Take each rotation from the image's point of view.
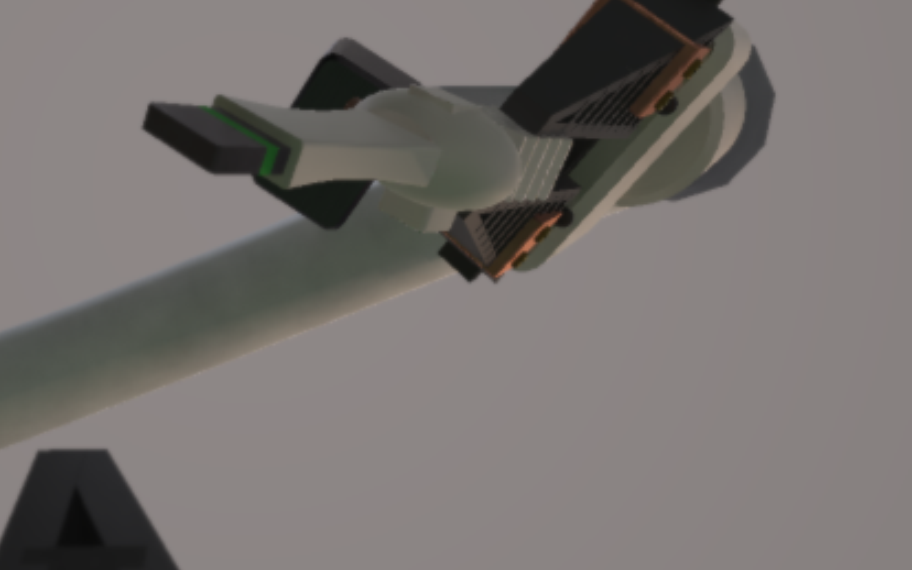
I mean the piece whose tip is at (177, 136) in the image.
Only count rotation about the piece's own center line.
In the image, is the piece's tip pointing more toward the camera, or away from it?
toward
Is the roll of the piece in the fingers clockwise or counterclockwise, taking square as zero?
counterclockwise
